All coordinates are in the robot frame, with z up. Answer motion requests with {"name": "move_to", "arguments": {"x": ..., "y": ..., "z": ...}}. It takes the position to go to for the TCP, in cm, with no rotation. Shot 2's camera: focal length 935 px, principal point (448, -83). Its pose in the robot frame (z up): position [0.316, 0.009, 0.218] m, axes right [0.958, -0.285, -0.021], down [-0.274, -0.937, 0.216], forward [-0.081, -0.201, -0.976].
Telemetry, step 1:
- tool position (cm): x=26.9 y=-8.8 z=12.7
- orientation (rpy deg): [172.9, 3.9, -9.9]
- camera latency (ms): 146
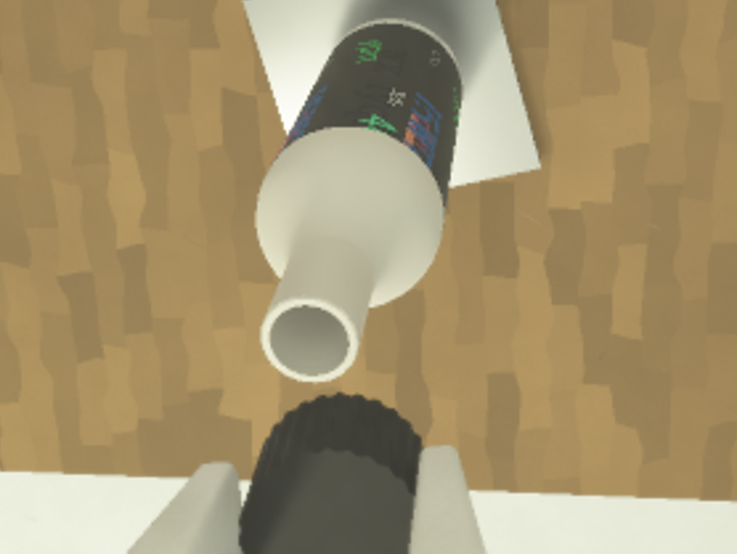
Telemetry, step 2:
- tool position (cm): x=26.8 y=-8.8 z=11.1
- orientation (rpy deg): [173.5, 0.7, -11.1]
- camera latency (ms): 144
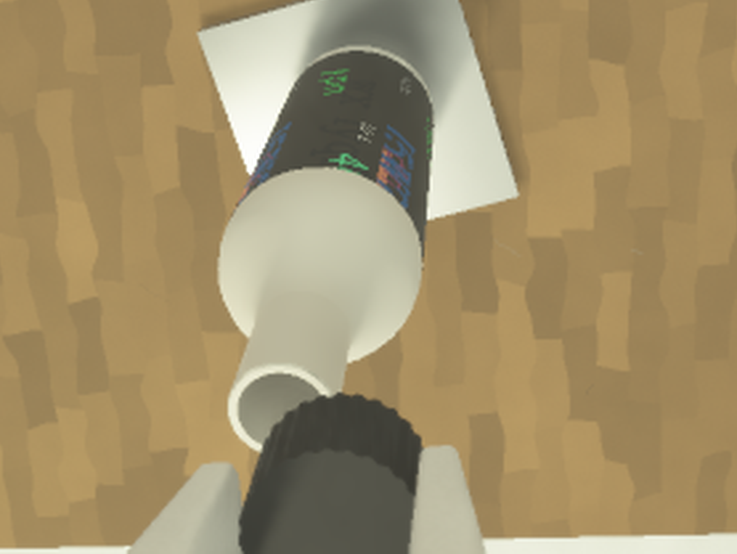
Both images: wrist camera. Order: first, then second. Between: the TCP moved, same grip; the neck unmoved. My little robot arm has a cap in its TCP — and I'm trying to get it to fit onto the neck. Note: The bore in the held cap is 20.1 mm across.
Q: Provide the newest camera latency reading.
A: 144 ms
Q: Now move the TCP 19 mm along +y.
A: {"name": "move_to", "arguments": {"x": 26.8, "y": -6.9, "z": 11.1}}
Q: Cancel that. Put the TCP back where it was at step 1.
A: {"name": "move_to", "arguments": {"x": 26.9, "y": -8.8, "z": 12.7}}
